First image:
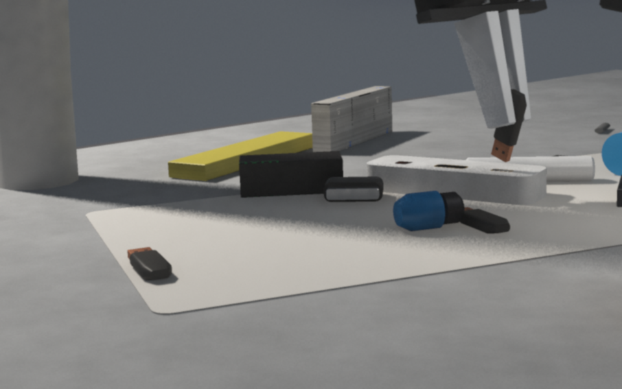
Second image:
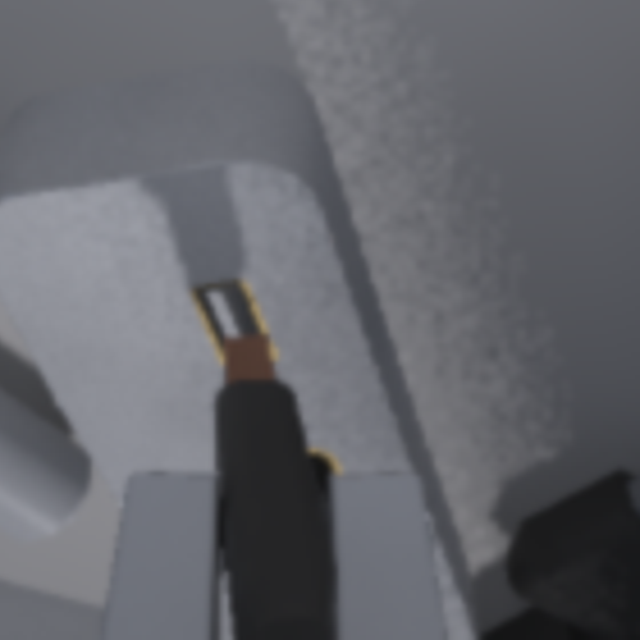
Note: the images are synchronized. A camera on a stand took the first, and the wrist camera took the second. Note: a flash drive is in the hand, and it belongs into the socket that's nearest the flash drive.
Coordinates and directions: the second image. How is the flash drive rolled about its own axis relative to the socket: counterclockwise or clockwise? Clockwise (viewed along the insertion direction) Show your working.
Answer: Across its tip, its midline runs from [224, 384] to [269, 382]
Matched to the socket, that would run from [225, 389] to [268, 378]
So it's rolled about 15° clockwise
Final answer: Clockwise
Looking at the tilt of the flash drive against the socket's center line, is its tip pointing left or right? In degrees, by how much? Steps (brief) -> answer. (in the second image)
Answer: Tip at [246, 384]
30 mm back along its center line: [274, 550]
If it were straight, that would be at [240, 627]
The difference has a component of 29.6 px right
At about 12.45 px/mm, that's 29.6 / 12.45 = 2.4 mm
Its rear end leans asin(2.4 / 30) = 5° that way, so its tip points left
Final answer: Left, 5 deg
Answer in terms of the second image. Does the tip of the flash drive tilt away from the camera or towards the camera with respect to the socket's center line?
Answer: Away
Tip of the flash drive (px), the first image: [500, 157]
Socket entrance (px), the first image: [502, 170]
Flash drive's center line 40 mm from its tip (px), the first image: [515, 100]
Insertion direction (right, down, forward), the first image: [0.04, 0.98, 0.22]
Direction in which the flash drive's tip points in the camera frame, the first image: [-0.13, 0.85, 0.51]
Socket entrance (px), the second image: [234, 325]
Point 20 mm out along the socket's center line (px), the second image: [229, 468]
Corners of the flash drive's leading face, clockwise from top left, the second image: [222, 335], [268, 333], [270, 430], [226, 432]
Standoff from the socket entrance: 8.2 mm
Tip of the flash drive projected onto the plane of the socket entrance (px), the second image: [248, 328]
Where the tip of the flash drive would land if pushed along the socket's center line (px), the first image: [500, 170]
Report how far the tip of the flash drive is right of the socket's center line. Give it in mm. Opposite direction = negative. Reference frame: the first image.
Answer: -1.2
